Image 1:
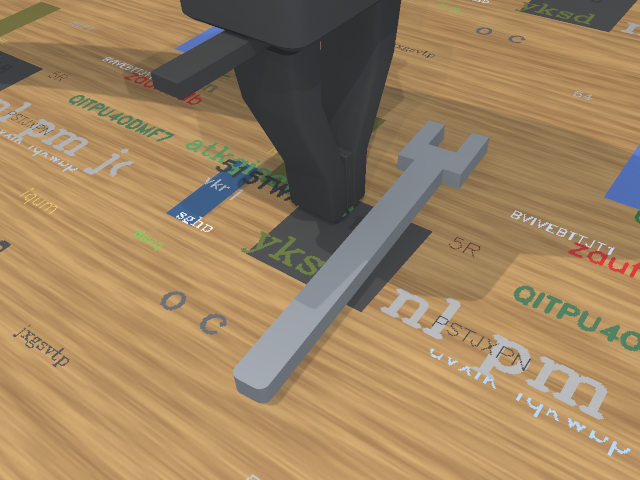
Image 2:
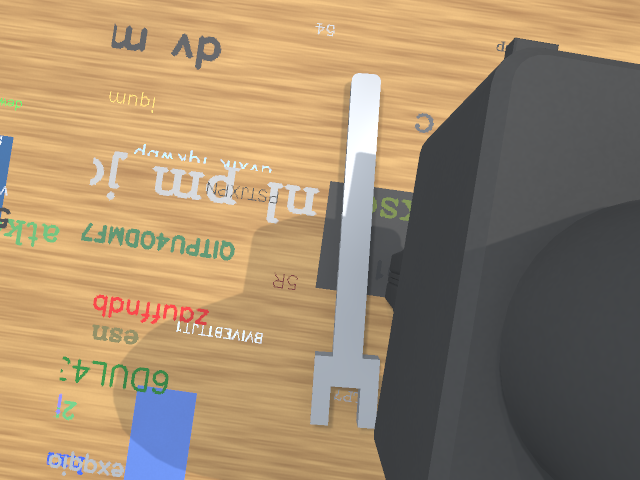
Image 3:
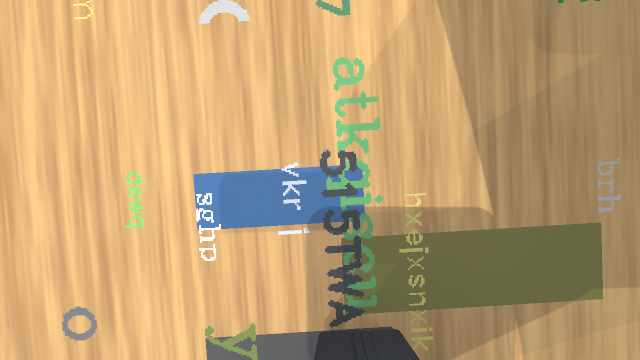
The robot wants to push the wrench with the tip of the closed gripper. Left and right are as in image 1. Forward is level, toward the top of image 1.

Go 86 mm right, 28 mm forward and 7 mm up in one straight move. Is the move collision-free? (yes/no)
no
